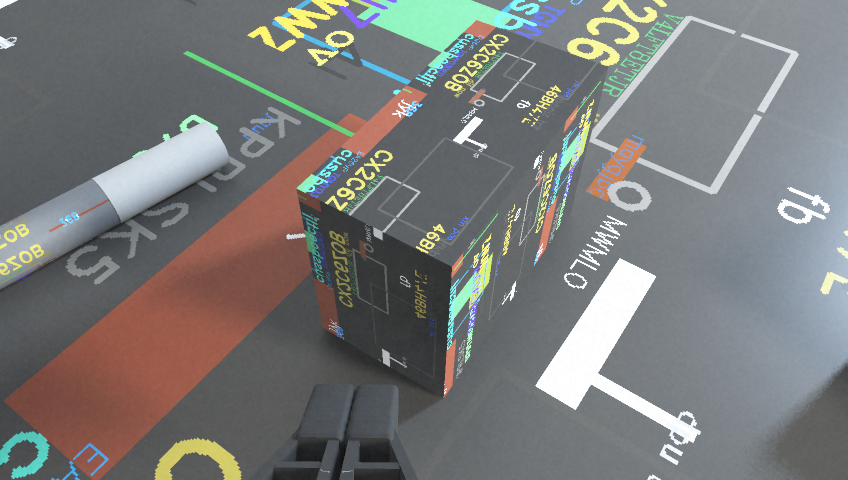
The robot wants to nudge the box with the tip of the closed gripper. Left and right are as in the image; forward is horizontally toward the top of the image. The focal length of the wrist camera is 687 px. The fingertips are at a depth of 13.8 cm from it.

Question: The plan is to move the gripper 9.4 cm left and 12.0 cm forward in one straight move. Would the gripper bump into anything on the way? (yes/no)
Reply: no
